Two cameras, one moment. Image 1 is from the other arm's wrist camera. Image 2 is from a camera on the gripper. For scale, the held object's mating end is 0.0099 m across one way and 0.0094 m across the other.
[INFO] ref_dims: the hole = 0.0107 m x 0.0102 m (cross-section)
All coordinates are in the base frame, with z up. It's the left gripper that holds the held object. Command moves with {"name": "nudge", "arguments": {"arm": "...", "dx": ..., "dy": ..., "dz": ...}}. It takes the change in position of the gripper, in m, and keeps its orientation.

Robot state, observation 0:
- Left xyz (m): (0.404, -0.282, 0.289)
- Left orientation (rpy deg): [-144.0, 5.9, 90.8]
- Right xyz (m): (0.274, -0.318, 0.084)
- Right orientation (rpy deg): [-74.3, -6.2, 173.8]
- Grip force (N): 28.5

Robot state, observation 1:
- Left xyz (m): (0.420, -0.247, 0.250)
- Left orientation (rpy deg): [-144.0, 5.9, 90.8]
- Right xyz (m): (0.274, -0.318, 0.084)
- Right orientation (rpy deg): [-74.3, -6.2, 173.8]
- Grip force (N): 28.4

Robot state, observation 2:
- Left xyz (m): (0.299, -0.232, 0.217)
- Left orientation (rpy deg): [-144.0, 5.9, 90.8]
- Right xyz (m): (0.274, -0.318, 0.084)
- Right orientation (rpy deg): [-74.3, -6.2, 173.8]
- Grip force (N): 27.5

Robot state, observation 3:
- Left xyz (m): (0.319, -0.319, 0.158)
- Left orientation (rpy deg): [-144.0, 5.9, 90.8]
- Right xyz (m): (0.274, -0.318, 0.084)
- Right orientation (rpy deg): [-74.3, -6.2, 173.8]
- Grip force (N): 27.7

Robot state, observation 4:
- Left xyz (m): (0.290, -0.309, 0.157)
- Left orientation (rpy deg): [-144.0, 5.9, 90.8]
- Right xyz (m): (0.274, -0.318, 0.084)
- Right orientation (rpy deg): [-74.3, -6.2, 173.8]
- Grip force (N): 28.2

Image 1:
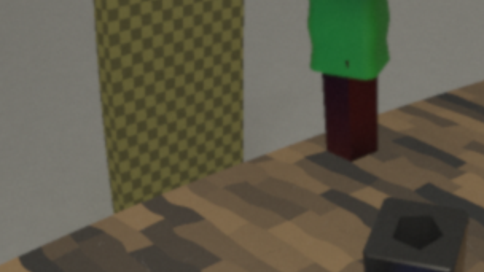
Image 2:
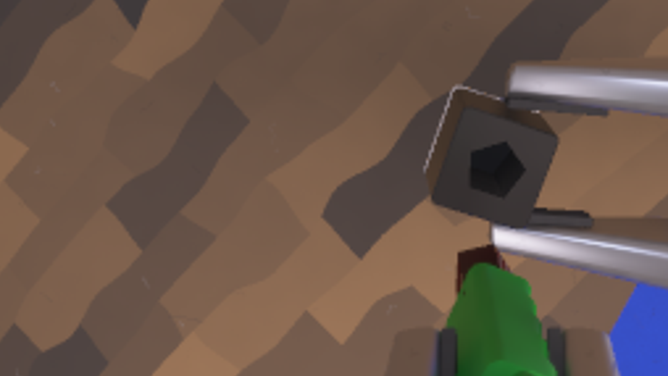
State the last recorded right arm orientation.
[-74.3, -6.2, 173.8]
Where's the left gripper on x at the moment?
0.290
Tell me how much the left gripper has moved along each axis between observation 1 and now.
(-0.130, -0.062, -0.093)
